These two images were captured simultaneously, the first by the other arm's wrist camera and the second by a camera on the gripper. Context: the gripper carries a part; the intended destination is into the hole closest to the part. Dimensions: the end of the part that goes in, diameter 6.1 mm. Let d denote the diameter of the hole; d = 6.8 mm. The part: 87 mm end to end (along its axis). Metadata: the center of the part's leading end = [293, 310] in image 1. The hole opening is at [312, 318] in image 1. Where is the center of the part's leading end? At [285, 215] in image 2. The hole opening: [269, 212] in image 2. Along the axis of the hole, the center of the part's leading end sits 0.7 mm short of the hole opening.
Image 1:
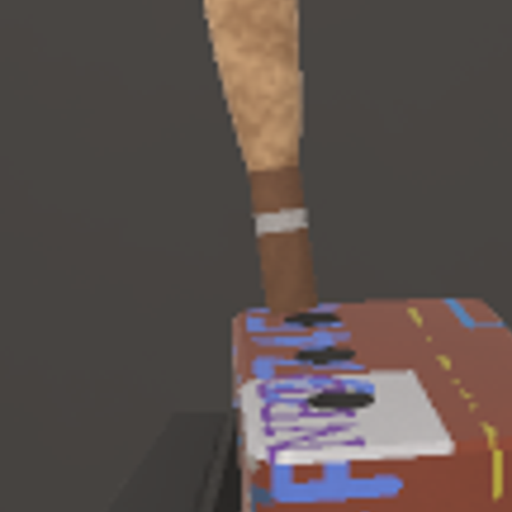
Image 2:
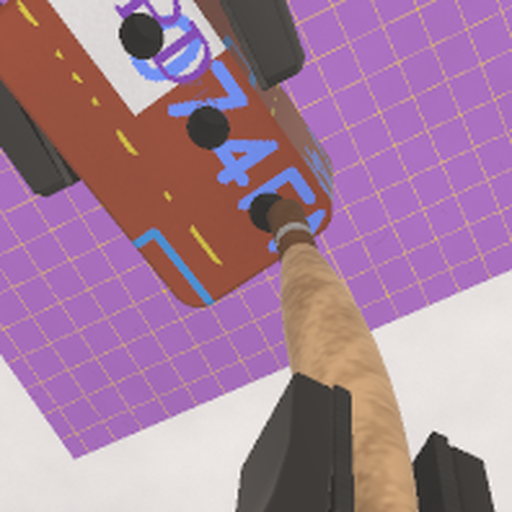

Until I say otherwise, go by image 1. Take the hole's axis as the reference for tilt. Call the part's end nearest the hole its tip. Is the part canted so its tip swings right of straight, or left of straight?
Right
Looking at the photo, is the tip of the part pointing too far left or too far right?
It's pointing too far right.
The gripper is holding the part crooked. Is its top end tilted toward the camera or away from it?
away
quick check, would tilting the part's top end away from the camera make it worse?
yes
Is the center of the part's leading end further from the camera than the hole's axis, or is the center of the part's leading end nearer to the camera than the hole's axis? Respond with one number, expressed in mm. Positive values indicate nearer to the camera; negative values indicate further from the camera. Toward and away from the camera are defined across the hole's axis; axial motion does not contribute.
-2
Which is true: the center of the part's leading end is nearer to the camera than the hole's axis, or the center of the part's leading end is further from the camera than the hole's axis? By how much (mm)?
further, 2 mm
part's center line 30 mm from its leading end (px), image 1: [259, 65]
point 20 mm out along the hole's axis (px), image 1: [307, 153]
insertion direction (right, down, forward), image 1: [0.02, 0.99, 0.11]
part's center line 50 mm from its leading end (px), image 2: [338, 371]
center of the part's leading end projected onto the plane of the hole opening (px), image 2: [286, 214]
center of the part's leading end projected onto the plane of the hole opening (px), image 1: [293, 316]
